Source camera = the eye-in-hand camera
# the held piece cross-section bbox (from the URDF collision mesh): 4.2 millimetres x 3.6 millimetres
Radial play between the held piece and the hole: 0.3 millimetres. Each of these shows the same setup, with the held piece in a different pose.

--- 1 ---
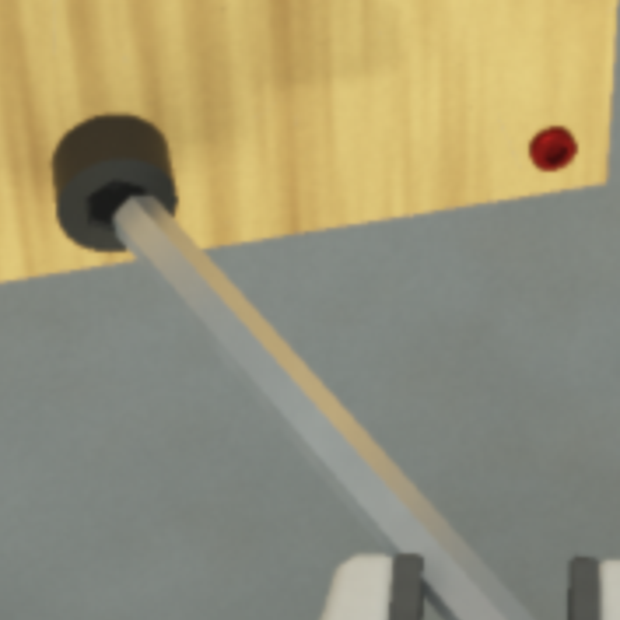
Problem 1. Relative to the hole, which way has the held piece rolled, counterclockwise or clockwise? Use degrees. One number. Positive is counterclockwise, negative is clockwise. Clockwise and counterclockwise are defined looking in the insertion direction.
5

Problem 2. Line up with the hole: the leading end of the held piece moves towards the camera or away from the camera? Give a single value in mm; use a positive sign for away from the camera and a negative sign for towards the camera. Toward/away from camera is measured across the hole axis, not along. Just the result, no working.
-0.6

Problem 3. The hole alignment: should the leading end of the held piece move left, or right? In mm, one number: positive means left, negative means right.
1.2
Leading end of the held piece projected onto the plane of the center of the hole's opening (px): [133, 209]

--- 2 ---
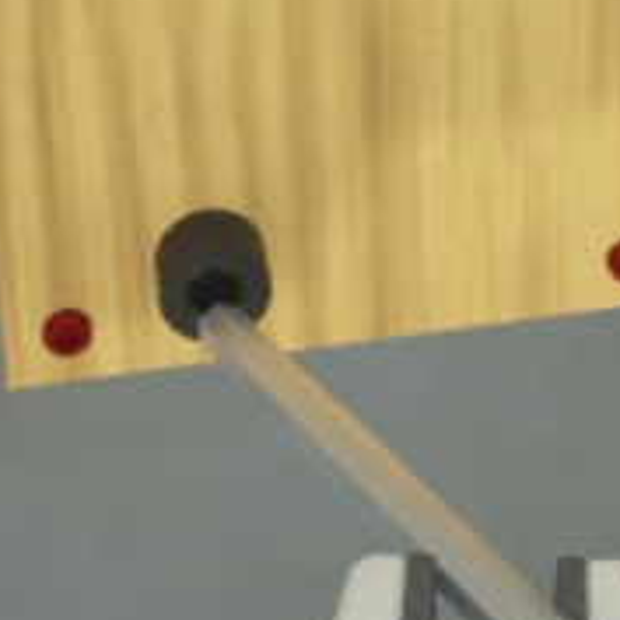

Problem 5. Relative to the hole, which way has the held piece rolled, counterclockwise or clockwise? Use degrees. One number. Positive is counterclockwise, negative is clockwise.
0

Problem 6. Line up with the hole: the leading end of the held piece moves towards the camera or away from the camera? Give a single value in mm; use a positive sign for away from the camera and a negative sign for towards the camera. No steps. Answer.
-1.8
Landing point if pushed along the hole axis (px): [217, 313]
